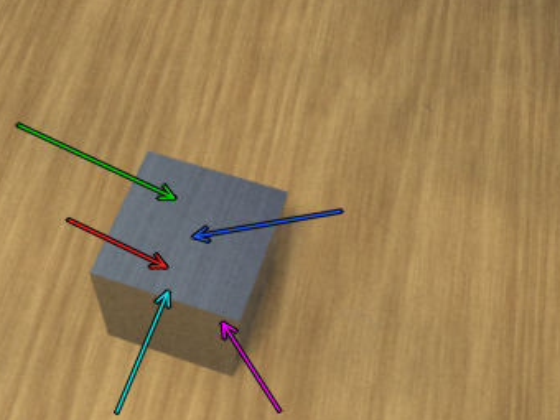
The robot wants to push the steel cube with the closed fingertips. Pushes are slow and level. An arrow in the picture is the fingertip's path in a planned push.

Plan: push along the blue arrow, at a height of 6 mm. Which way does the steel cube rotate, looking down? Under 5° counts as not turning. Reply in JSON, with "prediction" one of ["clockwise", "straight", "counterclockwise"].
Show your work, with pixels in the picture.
The push goes from (340, 211) to (194, 236).
In the picture, it goes mostly left.
The center of mass is at (192, 268). Projected to the push's height, it's at (192, 289).
The push's line passes above the center of mass.
Pushing left, above the center of mass, turns it counterclockwise.
Answer: {"prediction": "counterclockwise"}
